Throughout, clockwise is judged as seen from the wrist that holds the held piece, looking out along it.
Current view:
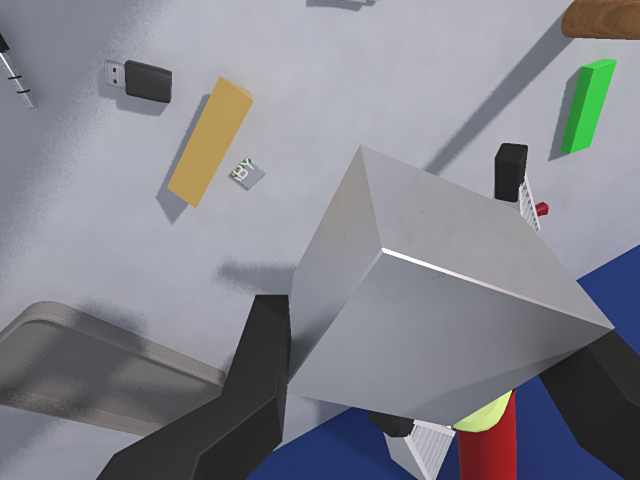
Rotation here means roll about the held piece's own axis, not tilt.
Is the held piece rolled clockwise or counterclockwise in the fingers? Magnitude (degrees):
22° clockwise
